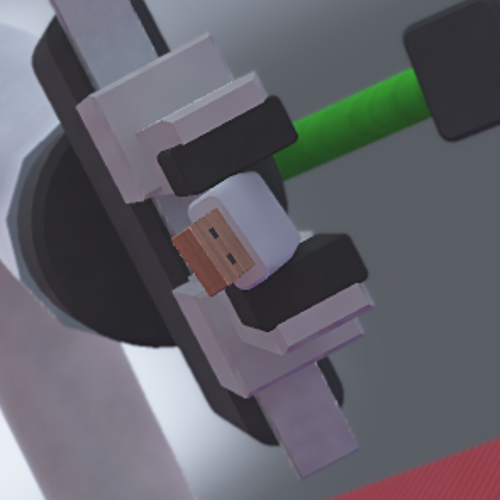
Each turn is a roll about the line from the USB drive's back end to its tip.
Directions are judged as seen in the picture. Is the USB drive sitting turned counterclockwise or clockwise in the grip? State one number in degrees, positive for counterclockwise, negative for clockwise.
8
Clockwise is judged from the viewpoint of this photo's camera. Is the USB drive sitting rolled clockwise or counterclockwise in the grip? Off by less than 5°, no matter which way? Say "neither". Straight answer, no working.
Counterclockwise
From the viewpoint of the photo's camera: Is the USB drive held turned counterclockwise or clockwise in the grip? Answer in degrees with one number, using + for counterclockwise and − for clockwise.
8
